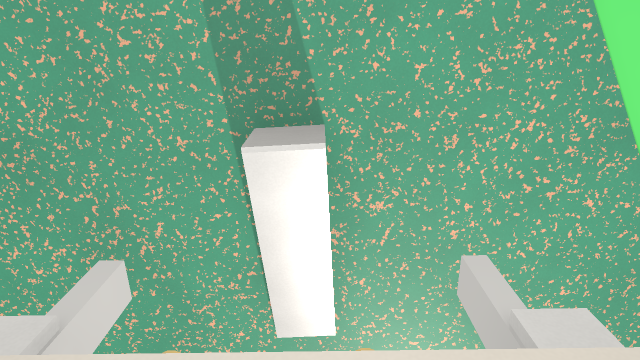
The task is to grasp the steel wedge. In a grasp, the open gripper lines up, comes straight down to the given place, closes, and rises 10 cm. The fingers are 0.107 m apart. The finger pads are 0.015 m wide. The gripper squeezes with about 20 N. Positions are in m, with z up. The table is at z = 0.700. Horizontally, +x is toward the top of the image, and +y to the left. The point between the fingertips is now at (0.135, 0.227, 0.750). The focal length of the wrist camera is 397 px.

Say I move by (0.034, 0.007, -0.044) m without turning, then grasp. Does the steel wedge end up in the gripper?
Yes

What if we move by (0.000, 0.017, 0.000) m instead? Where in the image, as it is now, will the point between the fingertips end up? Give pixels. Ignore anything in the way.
(240, 276)

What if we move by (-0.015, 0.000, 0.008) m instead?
(292, 330)

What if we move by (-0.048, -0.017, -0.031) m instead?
(338, 330)
